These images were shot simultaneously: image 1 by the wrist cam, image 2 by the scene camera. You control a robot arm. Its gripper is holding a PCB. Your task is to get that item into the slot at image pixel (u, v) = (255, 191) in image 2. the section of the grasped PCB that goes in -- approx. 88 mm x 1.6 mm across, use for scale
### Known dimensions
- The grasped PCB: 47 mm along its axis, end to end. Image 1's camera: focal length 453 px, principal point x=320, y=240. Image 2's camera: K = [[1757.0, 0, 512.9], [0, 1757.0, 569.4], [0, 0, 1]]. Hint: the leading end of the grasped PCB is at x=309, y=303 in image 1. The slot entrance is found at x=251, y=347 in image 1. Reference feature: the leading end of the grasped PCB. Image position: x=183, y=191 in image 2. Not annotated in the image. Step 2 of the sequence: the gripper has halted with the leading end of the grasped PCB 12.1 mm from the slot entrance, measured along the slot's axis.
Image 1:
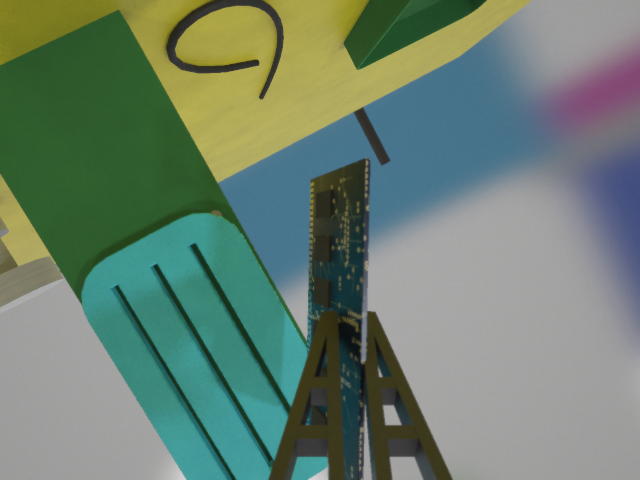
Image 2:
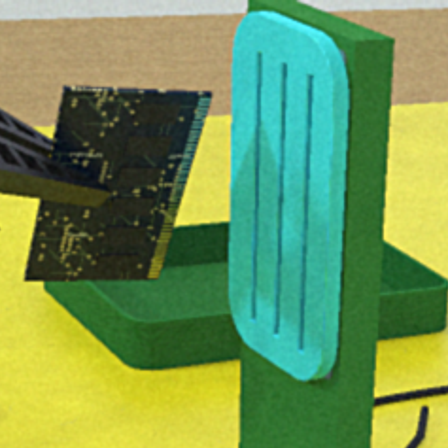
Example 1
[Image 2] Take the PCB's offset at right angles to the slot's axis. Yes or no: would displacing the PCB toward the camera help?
Yes
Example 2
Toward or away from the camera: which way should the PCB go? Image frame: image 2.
Toward the camera
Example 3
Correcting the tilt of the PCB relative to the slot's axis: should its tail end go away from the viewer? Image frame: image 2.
No
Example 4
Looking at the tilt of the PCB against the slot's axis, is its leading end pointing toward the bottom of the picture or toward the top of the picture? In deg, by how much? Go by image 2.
Down, 6°
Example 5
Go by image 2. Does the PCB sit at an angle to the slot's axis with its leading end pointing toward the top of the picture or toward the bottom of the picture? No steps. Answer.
Down
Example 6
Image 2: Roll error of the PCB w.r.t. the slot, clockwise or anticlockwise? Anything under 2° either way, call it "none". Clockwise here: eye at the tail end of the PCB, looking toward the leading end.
Clockwise
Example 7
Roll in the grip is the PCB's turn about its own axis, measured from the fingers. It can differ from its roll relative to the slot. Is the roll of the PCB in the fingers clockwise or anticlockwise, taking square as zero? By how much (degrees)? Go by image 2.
Clockwise, 1°
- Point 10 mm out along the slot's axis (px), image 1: x=251, y=355
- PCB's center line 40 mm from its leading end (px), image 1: x=353, y=324
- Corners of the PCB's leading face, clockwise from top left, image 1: x=310, y=185, x=314, y=185, x=309, y=420, x=305, y=421
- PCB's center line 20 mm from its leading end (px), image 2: x=125, y=190
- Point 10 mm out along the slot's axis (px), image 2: x=228, y=194
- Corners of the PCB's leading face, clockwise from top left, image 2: x=210, y=96, x=211, y=99, x=159, y=276, x=158, y=272
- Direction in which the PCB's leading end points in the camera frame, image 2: [0.88, -0.09, 0.47]
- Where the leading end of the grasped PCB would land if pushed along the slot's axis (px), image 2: x=216, y=187
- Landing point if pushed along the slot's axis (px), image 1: x=305, y=297
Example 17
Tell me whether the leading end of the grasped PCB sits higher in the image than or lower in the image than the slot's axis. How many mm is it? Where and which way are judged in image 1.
Higher, 18.4 mm
